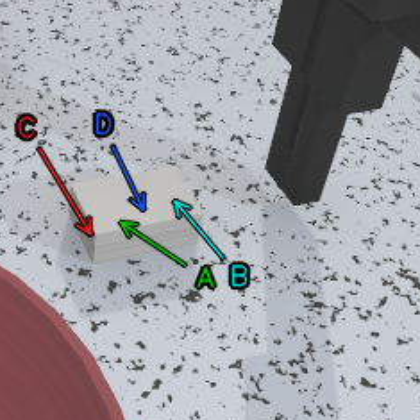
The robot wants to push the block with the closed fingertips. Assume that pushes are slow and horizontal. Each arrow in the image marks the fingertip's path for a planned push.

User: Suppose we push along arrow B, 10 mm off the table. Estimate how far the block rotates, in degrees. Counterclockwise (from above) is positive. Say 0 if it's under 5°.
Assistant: 50
